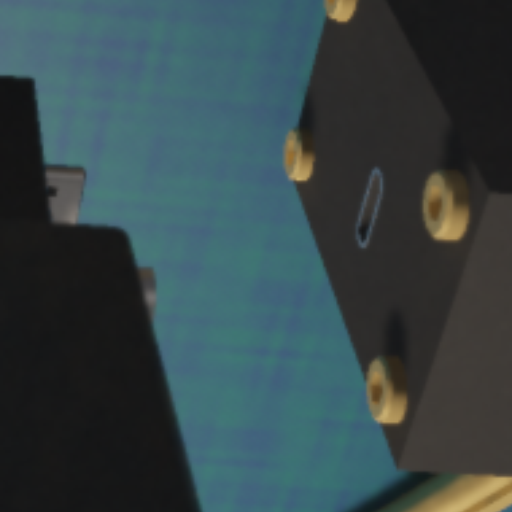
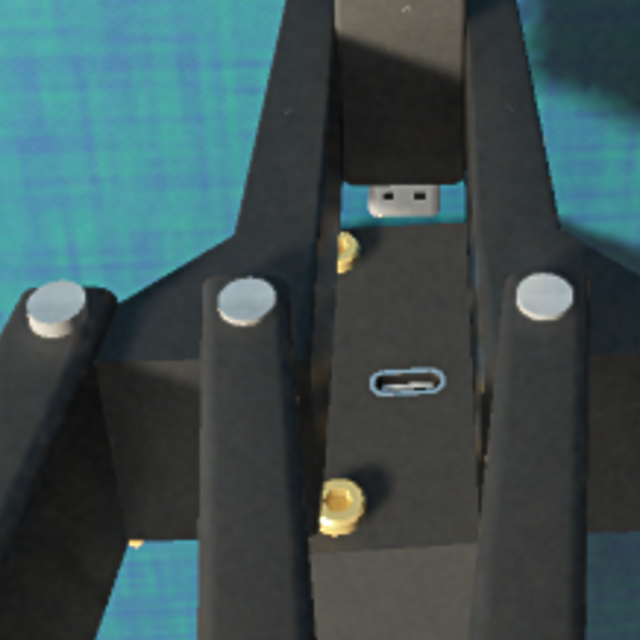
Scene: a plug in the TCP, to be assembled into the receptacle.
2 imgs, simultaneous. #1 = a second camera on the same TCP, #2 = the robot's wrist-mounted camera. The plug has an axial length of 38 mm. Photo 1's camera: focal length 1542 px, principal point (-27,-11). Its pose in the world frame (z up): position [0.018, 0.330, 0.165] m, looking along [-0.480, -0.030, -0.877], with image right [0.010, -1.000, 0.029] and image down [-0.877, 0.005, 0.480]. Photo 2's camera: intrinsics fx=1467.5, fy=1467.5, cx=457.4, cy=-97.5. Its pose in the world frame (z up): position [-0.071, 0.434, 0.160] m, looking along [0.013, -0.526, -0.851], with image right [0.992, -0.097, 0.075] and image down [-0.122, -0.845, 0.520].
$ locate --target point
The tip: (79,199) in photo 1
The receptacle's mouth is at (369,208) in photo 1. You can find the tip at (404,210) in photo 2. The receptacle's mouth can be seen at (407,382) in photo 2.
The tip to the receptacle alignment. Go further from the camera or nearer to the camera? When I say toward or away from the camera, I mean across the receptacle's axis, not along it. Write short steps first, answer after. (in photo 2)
Photo 2: tip at (404,210), receptacle at (407,382)
Photo 1: tip at (79,199), receptacle at (369,208)
Let g be the gap along the axis, d the offset away from photo 2's camera, and s the offset to the right in photo 2
s ≈ 0.0 mm
In photo 2 it looks 19.1 mm out along the axis: 0.65 g + 0.76 d = 19.1
In photo 1 it looks 29.7 mm out along the axis: 0.94 g + 0.27 d - 0.2 s = 29.7
Solving: g = 32.3 mm, d = -2.5 mm
Answer: Further

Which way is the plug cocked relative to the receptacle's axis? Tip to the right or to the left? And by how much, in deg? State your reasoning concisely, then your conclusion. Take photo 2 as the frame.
Tip at (404,210)
20 mm back along its center line: (402,74)
If it were straight, that would be at (402,74)
The difference has a component of 0.0 px to the left
At about 9.14 px/mm, that's 0.0 / 9.14 = 0.0 mm
Its rear end leans asin(0.0 / 20) = 0° that way
Answer: 0 degrees

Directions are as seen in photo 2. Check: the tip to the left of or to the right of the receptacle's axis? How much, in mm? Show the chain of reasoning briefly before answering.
Tip at (404,210), receptacle at (407,382)
Gap along the axis ≈ 32.2 mm
Pushed straight in, it lands at (408,397)
Its miss has a component of 0.3 px to the right
Scale that way ≈ 7.77 px/mm
Offset = 0.3 / 7.77 = 0.0 mm
Answer: 0.0 mm

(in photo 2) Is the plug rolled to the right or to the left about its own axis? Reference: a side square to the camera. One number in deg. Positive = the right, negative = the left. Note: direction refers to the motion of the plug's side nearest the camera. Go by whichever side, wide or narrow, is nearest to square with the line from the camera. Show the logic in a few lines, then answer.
Across its tip, its midline runs from (369,210) to (439,209)
Square to the camera, that would run from (369,211) to (439,209)
So it's rolled about 1° to the left
Answer: -1
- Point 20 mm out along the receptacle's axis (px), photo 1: (189,194)
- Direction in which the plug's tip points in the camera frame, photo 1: [0.99, 0.09, 0.08]
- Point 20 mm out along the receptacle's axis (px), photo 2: (405,270)
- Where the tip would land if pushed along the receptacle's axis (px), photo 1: (375,222)
